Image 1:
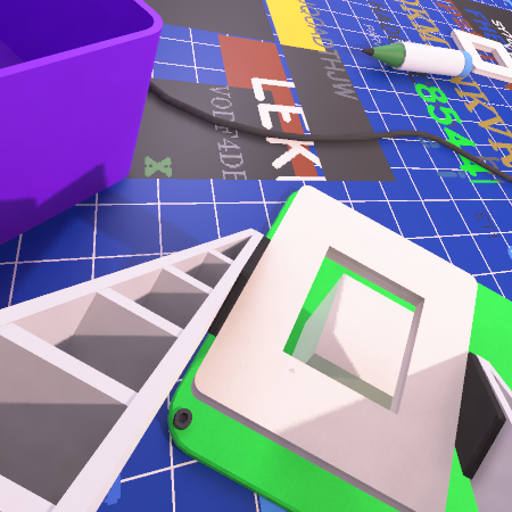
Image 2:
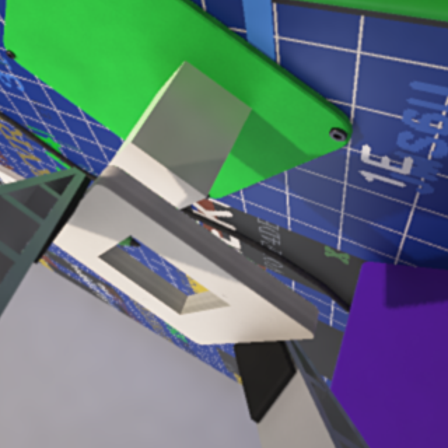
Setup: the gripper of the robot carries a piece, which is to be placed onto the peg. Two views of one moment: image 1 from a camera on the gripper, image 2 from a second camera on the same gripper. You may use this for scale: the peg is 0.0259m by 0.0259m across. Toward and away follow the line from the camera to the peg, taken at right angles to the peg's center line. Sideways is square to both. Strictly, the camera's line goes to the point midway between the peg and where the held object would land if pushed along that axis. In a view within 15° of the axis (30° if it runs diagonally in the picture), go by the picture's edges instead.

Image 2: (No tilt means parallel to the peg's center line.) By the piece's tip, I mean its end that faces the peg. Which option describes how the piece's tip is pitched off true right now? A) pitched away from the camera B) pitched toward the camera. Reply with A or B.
A
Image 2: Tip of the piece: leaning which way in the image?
Left
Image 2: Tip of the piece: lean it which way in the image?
Right
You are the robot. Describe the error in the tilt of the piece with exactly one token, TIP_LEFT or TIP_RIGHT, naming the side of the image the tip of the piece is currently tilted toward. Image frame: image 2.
TIP_LEFT
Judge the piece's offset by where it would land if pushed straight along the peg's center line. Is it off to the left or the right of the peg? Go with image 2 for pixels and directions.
right
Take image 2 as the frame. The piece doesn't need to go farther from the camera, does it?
Yes, it does.
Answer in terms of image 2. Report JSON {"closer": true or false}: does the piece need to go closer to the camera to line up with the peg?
{"closer": false}
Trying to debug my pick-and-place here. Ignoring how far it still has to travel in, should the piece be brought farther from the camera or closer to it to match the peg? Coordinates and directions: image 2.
Farther
